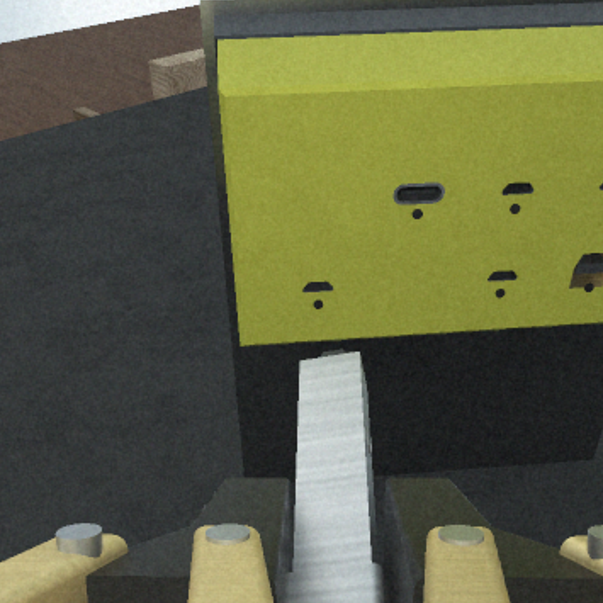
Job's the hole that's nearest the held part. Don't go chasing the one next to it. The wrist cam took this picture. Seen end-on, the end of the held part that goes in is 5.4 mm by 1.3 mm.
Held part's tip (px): [333, 353]
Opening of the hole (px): [318, 286]
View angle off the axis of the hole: 30°
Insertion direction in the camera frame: [-0.10, -0.65, 0.75]
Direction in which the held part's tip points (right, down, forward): [0.01, -0.71, 0.71]
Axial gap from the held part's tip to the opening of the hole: 26.0 mm
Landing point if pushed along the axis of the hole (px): [317, 280]

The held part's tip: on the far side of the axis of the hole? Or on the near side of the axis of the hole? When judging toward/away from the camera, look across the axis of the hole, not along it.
Near side

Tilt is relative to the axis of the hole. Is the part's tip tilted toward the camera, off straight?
Yes.

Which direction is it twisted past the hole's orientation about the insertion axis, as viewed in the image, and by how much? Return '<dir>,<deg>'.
counterclockwise,12

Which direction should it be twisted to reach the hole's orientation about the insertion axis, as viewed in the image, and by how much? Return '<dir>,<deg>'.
clockwise,12

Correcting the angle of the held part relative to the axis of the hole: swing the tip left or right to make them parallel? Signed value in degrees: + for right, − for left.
-7
